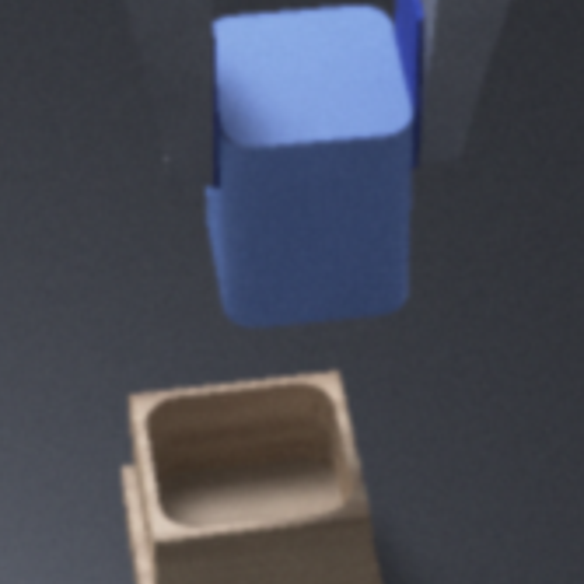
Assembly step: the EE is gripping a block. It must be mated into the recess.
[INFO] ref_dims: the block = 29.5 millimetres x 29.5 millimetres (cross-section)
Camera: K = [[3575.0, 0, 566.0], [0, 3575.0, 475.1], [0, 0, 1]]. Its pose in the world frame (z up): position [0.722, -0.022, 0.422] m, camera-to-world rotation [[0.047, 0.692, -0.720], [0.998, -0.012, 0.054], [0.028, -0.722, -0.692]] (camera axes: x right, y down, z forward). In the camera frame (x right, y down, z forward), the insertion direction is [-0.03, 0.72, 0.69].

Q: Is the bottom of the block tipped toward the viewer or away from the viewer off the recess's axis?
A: away
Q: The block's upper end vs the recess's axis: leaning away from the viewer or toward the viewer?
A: toward
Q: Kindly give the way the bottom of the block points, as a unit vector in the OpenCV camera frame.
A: [-0.06, 0.65, 0.76]
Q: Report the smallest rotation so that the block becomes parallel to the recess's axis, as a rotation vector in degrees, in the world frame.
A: [2, -6, 0]
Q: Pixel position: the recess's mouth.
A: [248, 453]
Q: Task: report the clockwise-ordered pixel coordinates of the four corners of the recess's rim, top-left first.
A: [141, 400], [329, 379], [358, 508], [163, 532]
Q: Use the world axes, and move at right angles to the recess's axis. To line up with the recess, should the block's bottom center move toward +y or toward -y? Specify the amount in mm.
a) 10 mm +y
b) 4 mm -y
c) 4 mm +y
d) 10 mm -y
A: d
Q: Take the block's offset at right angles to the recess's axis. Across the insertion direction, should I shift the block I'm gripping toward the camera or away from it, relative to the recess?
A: I should shift it toward the camera.
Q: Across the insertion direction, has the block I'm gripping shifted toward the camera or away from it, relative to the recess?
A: It has shifted away from the camera.
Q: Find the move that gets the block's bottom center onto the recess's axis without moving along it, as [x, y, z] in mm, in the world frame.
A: [8.0, -10.5, 0.0]
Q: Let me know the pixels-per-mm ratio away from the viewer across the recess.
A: 4.1
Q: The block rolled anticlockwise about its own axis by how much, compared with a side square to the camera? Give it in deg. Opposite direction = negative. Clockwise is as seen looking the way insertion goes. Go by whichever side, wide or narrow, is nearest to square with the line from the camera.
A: +9
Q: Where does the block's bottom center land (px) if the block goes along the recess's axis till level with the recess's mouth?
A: [311, 420]
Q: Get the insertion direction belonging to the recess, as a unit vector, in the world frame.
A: [0.00, 0.00, -1.00]
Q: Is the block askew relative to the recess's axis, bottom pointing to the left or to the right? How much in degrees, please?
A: left, 1°
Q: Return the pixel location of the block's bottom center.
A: [306, 256]
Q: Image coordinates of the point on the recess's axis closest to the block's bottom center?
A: [240, 289]
